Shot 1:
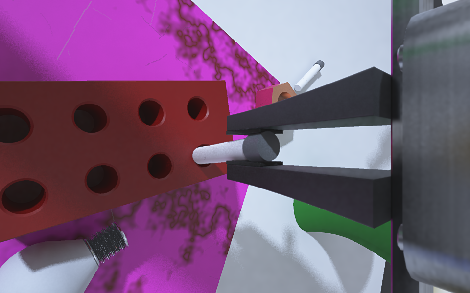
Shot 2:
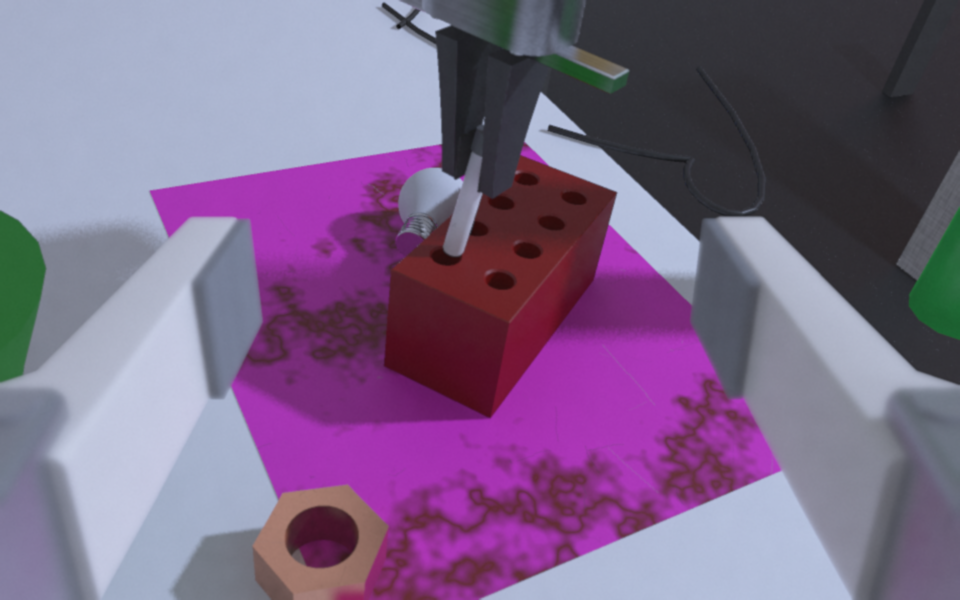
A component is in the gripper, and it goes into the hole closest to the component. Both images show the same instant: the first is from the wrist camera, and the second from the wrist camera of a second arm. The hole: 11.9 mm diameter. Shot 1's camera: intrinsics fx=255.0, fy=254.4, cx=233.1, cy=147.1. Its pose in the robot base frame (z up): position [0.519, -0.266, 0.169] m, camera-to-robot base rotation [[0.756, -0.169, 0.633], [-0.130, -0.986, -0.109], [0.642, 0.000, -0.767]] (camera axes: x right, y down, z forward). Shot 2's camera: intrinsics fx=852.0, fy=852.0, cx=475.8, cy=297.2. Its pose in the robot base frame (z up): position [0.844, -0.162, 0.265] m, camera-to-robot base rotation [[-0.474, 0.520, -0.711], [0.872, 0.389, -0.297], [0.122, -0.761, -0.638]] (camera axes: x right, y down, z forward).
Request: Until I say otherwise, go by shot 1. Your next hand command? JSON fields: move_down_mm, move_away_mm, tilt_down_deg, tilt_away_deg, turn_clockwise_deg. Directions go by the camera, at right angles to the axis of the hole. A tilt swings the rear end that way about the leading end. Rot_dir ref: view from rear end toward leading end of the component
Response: {"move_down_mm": 0.0, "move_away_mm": 4.2, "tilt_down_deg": 5, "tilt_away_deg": 8, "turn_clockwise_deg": 0}
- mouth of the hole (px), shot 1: [205, 156]
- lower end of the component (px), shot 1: [199, 155]
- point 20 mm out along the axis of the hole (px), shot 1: [228, 157]
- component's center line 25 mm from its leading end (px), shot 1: [223, 152]
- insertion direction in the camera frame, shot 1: [-0.64, 0.00, 0.77]
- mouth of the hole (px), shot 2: [445, 255]
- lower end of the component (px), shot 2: [452, 250]
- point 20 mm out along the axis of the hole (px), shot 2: [450, 215]
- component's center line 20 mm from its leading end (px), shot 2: [465, 210]
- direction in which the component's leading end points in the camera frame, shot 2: [-0.27, 0.77, 0.58]
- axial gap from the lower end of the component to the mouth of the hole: 0.7 mm
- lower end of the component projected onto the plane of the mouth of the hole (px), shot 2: [452, 251]
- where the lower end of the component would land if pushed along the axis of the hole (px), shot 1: [198, 155]
